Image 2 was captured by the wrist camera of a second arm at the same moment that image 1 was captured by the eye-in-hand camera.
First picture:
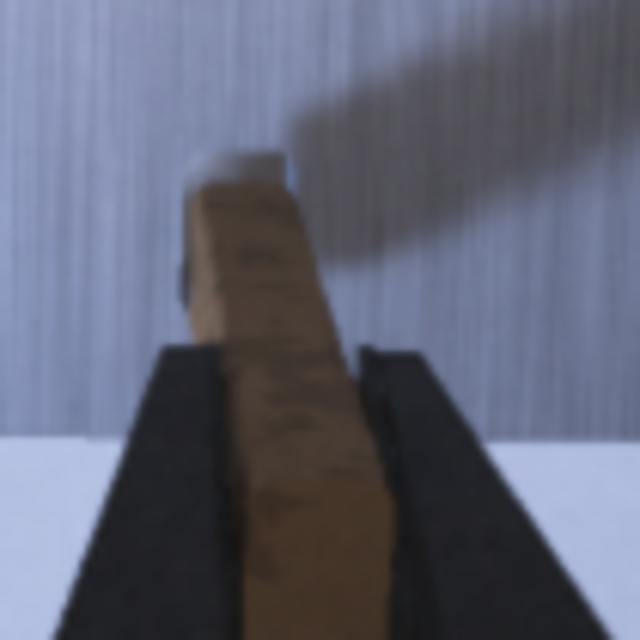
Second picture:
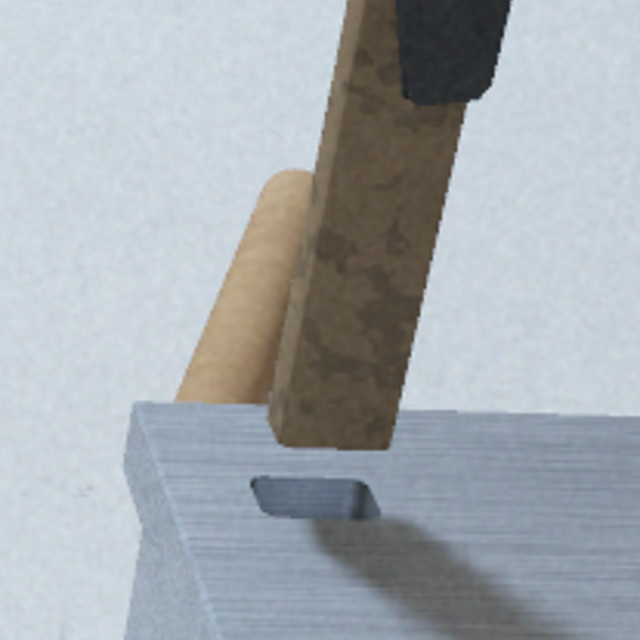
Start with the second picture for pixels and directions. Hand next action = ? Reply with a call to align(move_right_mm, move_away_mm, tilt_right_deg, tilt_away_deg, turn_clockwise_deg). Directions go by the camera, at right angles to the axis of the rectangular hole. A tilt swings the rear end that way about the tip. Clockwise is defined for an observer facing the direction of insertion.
align(0.1, -0.1, 0, 0, 0)
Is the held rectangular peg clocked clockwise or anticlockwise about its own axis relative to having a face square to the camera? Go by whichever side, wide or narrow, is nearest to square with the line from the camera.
Anticlockwise
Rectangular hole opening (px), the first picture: [238, 236]
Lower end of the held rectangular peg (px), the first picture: [242, 264]
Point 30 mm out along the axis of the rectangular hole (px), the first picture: [269, 374]
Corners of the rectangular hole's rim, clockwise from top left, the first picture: [184, 149], [296, 151], [291, 321], [179, 320]
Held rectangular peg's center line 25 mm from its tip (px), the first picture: [269, 383]
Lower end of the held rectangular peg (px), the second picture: [327, 431]
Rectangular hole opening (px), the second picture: [315, 497]
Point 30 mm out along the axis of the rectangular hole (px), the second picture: [377, 193]
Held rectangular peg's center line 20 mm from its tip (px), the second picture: [370, 227]
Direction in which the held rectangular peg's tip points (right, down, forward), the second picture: [-0.07, 0.86, 0.51]
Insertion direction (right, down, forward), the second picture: [-0.07, 0.86, 0.51]
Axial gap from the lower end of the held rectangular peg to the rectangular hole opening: 6.8 mm
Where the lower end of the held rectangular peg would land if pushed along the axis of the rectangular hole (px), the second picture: [314, 497]
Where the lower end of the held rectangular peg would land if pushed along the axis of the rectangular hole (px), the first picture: [236, 236]
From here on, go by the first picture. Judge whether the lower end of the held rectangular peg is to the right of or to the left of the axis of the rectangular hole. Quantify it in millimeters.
Left, 0.1 mm
